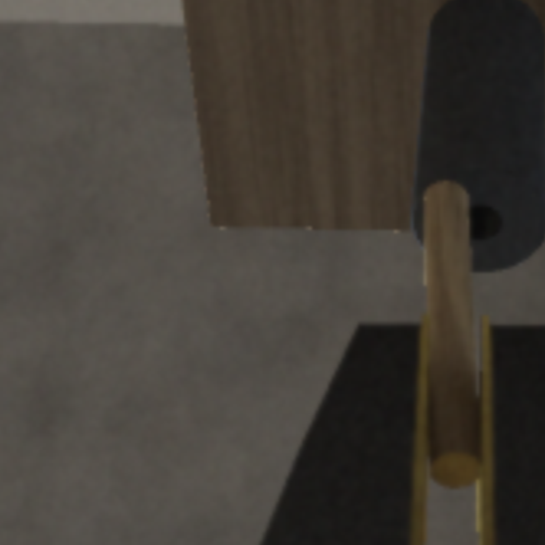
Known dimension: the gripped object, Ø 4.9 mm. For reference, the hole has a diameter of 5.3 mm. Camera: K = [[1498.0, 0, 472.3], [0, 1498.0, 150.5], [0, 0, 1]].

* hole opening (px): [479, 222]
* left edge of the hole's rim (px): [456, 221]
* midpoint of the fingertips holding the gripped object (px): [454, 385]
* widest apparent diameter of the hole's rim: 45 px
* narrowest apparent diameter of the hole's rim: 35 px
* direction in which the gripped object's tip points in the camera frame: [-0.04, -0.60, 0.80]
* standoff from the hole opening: 0.0003 m
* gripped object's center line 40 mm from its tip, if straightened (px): [428, 466]
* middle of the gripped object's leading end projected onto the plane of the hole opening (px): [446, 196]
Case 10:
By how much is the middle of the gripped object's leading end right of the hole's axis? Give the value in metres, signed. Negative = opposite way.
-0.0040
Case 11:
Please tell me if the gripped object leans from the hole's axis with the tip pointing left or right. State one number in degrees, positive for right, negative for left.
-3.7
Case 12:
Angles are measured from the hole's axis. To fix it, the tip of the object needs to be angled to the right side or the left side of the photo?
It needs to be angled to the right side.
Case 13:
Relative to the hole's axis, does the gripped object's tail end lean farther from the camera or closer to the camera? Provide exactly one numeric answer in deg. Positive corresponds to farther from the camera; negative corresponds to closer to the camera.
0.7
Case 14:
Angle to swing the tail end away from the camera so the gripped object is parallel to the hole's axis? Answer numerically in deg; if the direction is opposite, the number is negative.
-0.7
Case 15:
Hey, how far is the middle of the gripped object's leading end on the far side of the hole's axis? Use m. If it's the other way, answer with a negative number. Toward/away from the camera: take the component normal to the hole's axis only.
-0.0036
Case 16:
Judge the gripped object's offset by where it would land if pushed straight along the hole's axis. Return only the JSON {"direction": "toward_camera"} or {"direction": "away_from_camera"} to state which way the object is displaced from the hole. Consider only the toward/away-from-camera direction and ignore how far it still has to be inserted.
{"direction": "toward_camera"}
